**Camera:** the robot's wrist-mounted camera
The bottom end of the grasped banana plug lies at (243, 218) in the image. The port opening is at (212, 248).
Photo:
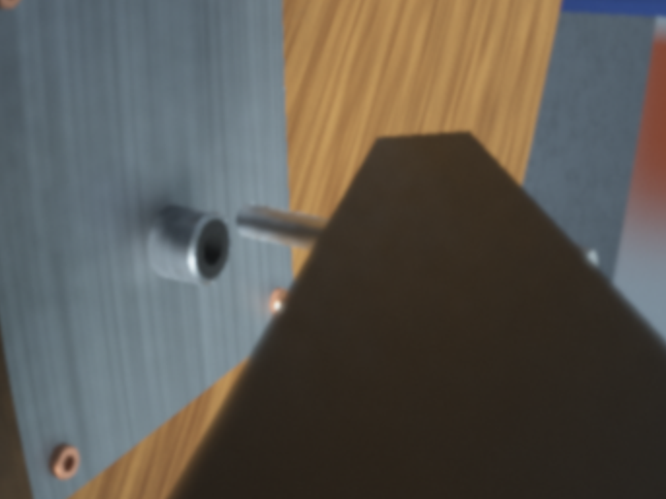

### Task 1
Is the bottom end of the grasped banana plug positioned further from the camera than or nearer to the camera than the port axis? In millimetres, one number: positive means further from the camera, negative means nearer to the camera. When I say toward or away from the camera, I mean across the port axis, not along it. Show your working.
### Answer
Tip at (243, 218), port at (212, 248)
Gap along the axis ≈ 8.1 mm
Pushed straight in, it lands at (186, 209)
Its miss has a component of 32.1 px nearer to the camera
Scale that way ≈ 4.39 px/mm
Offset = 32.1 / 4.39 = 7.3 mm
Answer: -7.3
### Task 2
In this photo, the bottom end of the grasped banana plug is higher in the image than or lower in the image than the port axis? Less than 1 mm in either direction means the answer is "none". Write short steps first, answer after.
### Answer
Tip at (243, 218), port at (212, 248)
Gap along the axis ≈ 8.1 mm
Pushed straight in, it lands at (186, 209)
Its miss has a component of 34.3 px toward the top of the picture
Scale that way ≈ 8.04 px/mm
Offset = 34.3 / 8.04 = 4.3 mm
Answer: Higher
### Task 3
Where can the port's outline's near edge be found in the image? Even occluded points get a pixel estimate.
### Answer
(203, 247)
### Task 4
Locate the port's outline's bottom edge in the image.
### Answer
(210, 266)
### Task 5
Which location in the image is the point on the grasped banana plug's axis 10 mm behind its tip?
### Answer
(315, 233)
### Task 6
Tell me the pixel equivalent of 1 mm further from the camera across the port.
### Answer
4.2
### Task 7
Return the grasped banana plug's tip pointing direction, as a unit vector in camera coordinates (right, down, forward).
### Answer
[-0.90, -0.10, 0.42]
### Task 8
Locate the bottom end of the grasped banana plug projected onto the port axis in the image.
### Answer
(267, 258)
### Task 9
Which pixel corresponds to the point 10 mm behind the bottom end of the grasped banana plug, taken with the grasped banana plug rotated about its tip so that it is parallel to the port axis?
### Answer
(318, 229)
